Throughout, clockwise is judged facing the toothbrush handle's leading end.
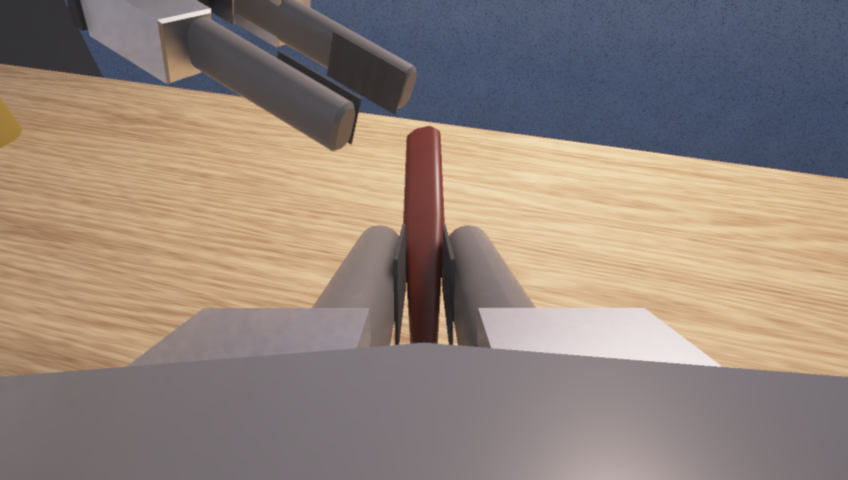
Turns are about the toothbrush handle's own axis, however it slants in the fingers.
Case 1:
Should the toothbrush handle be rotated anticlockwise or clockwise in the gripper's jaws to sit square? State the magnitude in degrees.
15 degrees anticlockwise

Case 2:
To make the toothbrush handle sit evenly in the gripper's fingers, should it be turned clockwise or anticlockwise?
Anticlockwise
